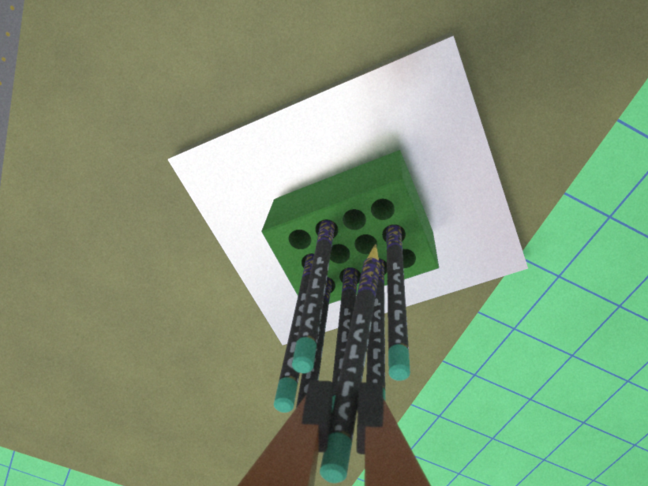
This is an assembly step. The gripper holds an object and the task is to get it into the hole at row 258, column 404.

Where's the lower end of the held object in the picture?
[375, 245]
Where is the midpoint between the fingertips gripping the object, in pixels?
[345, 393]
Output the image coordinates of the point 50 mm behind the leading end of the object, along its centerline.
[363, 309]
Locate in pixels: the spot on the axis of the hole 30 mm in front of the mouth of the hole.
[406, 291]
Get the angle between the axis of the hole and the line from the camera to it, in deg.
31°
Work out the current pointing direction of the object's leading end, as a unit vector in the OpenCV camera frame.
[0.14, -0.50, 0.85]
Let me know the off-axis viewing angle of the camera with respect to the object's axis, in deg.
30°
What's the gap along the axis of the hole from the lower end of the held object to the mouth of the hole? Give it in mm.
22 mm
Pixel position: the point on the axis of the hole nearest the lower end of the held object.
[406, 282]
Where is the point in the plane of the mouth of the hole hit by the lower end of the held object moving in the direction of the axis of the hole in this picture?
[375, 222]
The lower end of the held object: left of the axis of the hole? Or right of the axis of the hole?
left
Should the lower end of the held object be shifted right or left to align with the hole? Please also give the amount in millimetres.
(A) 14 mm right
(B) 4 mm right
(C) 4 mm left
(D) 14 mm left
A
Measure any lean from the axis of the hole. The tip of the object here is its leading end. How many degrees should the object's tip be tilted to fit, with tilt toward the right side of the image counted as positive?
-5°
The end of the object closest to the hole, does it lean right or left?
It leans right.
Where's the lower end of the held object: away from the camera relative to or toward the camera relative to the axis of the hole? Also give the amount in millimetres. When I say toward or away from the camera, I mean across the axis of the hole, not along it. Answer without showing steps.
toward, 21 mm
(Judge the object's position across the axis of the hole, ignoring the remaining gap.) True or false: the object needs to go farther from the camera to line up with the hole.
True
